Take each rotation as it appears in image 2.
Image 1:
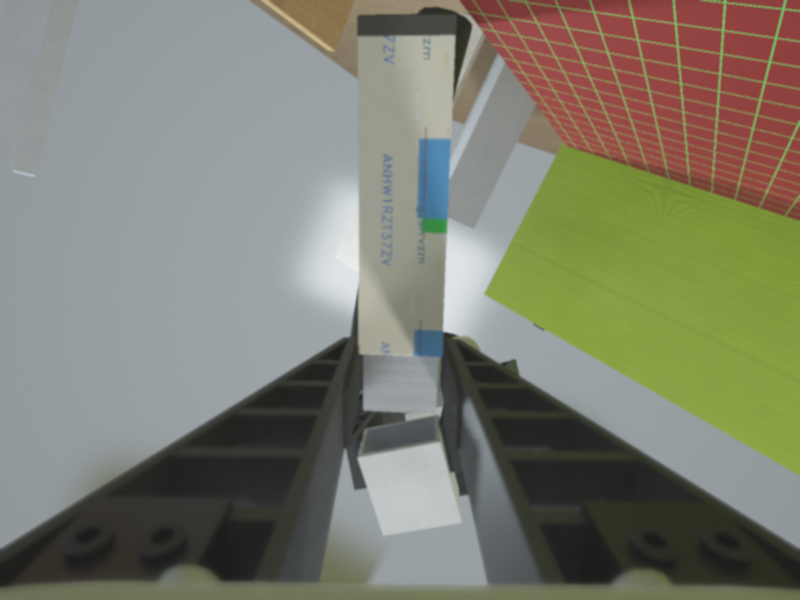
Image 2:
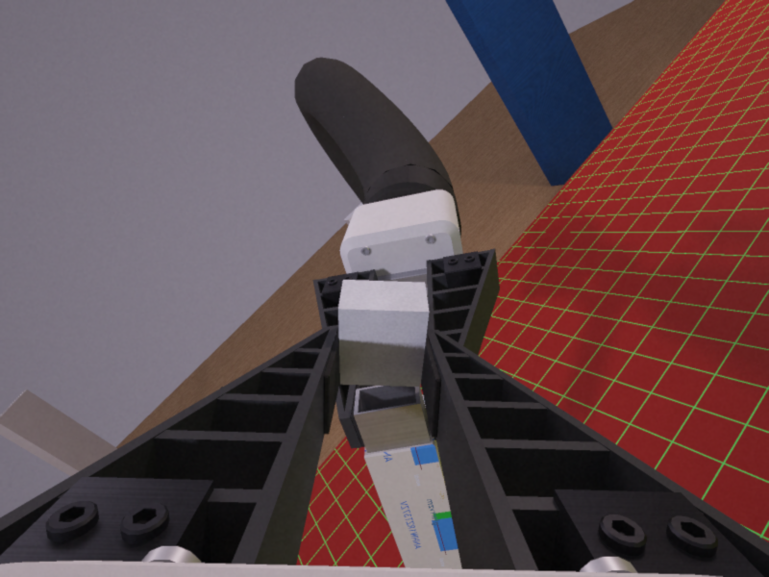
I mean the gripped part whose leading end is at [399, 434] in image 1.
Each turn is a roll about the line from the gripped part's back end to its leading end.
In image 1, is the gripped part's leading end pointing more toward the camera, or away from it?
Toward

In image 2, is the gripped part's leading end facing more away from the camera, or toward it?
Away
